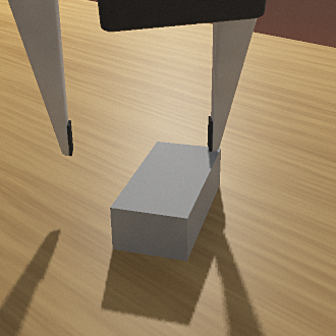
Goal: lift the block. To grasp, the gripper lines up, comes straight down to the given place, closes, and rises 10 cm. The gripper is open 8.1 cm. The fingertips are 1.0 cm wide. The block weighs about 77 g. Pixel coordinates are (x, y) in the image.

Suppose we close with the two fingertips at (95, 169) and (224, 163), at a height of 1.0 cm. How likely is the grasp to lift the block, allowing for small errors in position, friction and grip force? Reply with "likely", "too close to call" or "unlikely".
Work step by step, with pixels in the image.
Way in: clear.
The fingers overlap it by 1.5 cm from their tips.
They meet a corner or a slope.
That's too steep for friction to hold.
Answer: unlikely
